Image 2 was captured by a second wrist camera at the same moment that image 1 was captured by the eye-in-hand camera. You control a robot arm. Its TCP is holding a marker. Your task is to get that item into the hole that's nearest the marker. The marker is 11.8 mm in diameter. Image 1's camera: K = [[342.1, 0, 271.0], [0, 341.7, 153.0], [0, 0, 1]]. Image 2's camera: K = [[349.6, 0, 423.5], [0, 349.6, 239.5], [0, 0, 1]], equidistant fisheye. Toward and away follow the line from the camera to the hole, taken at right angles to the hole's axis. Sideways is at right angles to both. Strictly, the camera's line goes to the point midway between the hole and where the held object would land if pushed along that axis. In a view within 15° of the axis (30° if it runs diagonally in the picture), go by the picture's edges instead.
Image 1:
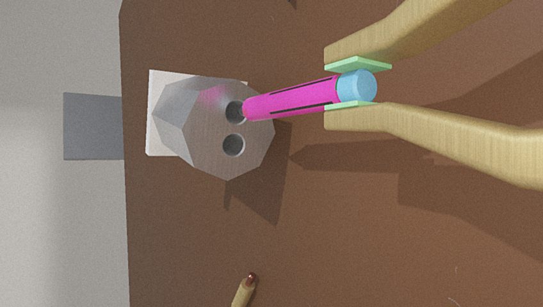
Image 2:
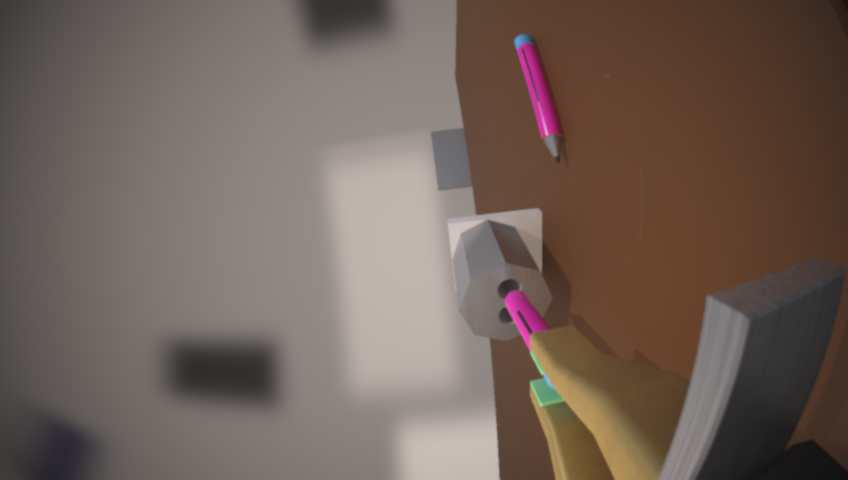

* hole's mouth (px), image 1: (236, 112)
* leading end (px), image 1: (238, 112)
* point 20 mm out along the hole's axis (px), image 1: (254, 117)
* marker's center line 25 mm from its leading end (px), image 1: (263, 107)
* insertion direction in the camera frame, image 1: [-0.52, -0.22, 0.82]
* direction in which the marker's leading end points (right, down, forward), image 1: [-0.56, 0.00, 0.83]
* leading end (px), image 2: (509, 291)
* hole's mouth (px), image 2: (509, 289)
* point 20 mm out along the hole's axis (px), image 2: (517, 310)
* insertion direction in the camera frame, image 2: [0.01, -0.41, 0.91]
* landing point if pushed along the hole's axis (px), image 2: (509, 289)
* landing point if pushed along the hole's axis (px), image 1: (236, 112)
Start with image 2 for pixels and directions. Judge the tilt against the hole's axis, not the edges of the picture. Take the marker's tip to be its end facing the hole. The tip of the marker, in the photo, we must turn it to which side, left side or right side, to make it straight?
right
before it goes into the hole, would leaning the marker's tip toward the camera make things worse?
no
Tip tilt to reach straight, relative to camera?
12° toward the camera.
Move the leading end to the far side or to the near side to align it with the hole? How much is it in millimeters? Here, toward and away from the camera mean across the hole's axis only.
0.2 mm to the far side
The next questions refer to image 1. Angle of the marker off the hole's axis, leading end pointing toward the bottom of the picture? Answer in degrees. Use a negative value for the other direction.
13
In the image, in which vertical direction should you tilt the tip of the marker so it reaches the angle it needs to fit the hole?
Up
